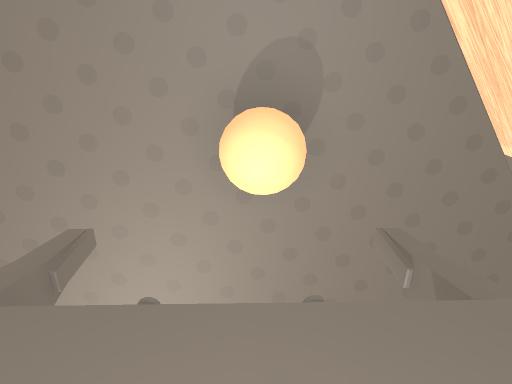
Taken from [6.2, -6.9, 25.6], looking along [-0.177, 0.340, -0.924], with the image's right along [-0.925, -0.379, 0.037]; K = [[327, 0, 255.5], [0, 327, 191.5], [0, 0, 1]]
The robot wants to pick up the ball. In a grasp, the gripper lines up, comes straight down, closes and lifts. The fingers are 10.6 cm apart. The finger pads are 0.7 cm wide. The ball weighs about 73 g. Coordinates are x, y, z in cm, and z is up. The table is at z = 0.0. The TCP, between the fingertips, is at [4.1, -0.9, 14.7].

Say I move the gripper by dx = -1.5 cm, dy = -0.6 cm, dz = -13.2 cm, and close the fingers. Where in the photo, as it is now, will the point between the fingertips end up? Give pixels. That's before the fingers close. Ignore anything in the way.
[260, 147]

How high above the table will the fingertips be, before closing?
1.5 cm

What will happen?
It's held firmly, and lifts cleanly.
